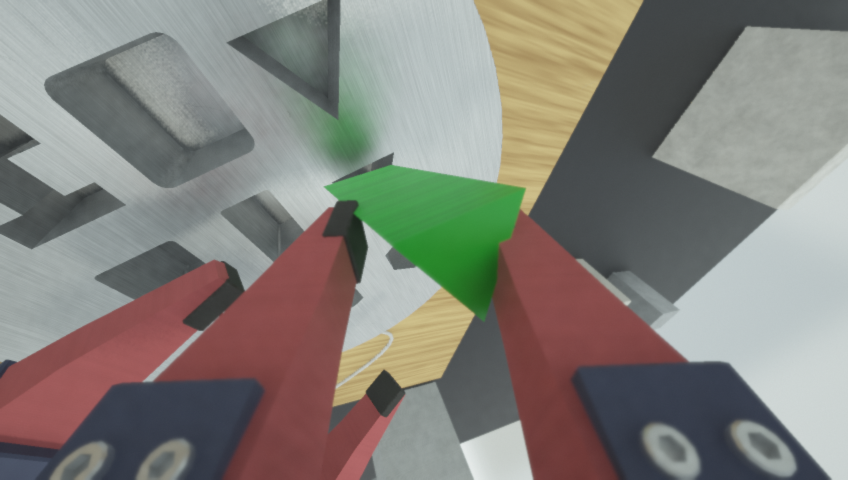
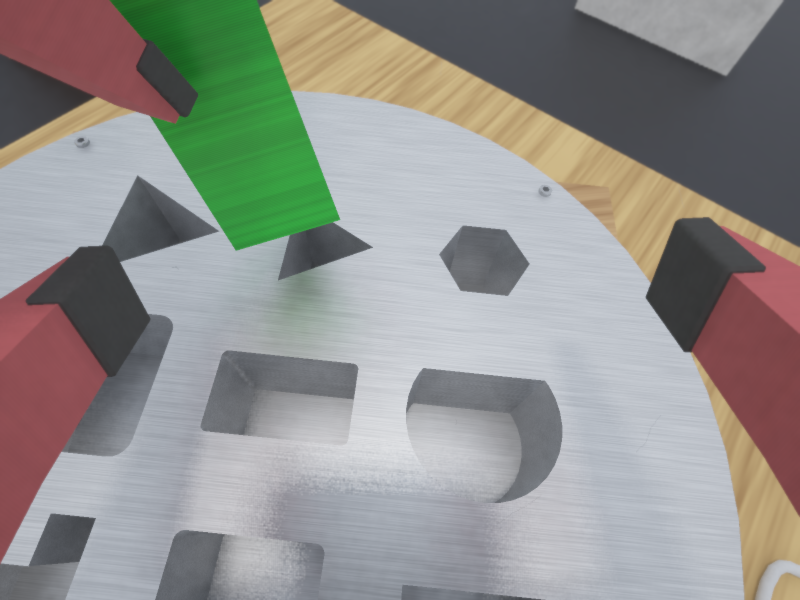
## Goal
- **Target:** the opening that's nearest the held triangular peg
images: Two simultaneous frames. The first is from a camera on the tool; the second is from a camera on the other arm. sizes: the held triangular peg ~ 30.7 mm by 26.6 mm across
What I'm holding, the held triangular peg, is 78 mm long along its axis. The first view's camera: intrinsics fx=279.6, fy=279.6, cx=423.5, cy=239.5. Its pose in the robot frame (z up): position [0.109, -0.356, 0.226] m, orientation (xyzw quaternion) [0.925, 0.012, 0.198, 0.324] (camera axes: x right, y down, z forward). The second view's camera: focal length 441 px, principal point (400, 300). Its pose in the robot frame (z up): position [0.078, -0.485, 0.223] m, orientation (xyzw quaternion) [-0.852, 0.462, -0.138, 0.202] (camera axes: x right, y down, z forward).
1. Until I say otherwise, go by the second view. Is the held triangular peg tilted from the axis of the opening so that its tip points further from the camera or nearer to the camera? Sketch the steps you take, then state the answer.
If it were straight, the held triangular peg would be seen about 40° from end-on
It's seen about 59° from end-on
Its back end leans 59 - 40 = 19° further from the camera, so its tip points nearer to the camera
So: Nearer
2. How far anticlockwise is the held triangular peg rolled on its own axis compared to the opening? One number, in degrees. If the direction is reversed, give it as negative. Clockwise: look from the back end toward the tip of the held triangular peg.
-12
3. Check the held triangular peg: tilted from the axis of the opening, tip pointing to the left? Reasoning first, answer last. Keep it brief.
Tip at (287, 217)
50 mm back along its center line: (196, 29)
If it were straight, that would be at (242, 53)
The difference has a component of 44.3 px to the left
At about 5.11 px/mm, that's 44.3 / 5.11 = 8.7 mm
Its back end leans asin(8.7 / 50) = 10° that way, so its tip points to the right
So: No
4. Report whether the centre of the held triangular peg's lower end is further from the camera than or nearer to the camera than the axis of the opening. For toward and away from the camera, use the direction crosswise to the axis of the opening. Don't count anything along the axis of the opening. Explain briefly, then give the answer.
The second view: tip at (287, 217), opening at (317, 241)
The first view: tip at (365, 195), opening at (371, 183)
Let g be the gap along the axis, d the offset away from the second view's camera, and s the offset to the right in the second view
s ≈ -7.1 mm
In the second view it looks 8.3 mm out along the axis: 0.59 g + 0.81 d + 0.03 s = 8.3
In the first view it looks 3.5 mm out along the axis: 0.49 g - 0.34 d + 0.8 s = 3.5
Solving: g = 17.3 mm, d = -2.1 mm
So: Nearer
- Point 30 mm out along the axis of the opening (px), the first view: (387, 216)
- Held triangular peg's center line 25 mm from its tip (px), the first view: (384, 205)
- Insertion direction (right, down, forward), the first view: [-0.36, -0.60, 0.71]
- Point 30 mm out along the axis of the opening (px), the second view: (304, 176)
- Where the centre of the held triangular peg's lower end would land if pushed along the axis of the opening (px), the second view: (296, 250)
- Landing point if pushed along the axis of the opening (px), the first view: (357, 177)
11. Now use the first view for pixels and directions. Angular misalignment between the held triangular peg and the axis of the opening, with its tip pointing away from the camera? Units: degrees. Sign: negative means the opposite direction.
17
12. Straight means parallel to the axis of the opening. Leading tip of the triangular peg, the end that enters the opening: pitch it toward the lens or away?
Toward the lens
